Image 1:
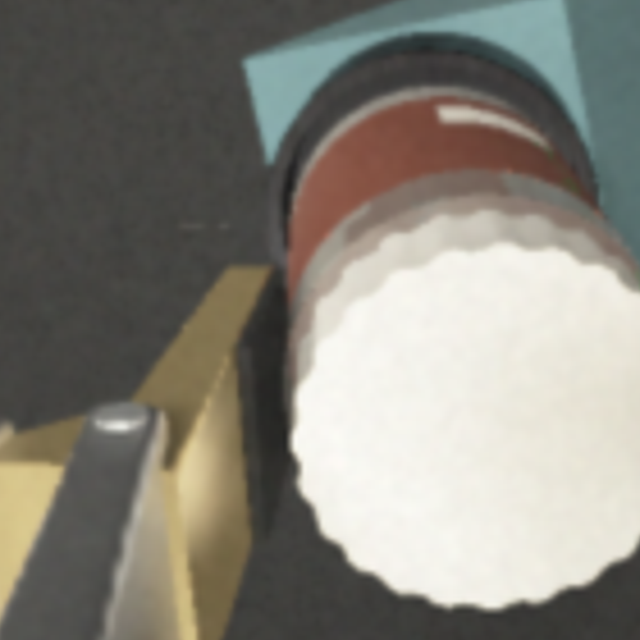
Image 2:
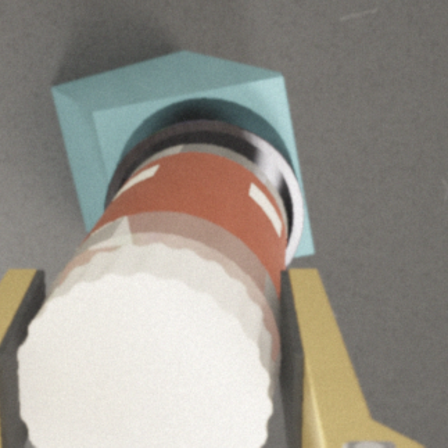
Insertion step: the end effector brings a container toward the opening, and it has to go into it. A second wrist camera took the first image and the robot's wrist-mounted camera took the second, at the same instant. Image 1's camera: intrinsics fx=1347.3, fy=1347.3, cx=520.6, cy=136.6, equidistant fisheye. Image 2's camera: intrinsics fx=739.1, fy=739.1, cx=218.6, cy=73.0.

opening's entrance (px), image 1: (431, 217)
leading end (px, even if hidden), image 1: (435, 225)
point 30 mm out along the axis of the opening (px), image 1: (426, 271)
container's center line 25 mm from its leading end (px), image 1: (450, 278)
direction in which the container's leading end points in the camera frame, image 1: [-0.15, -0.24, 0.96]
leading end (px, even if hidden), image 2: (201, 224)
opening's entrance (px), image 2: (204, 217)
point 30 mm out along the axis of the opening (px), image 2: (201, 269)
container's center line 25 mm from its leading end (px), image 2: (186, 265)
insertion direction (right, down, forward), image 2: [0.00, -0.22, 0.98]
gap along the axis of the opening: 5.0 mm
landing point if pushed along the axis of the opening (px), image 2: (201, 217)
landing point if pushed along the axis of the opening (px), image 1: (435, 217)

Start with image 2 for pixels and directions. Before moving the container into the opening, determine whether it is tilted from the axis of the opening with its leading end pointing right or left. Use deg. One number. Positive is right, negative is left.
6

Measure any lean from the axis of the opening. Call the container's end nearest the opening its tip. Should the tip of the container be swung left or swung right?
It should be swung left.

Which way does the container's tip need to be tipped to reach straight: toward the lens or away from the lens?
Toward the lens, by 2°.

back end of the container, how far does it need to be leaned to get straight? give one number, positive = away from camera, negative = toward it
+2°

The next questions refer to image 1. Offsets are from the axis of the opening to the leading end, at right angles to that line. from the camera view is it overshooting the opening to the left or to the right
to the right
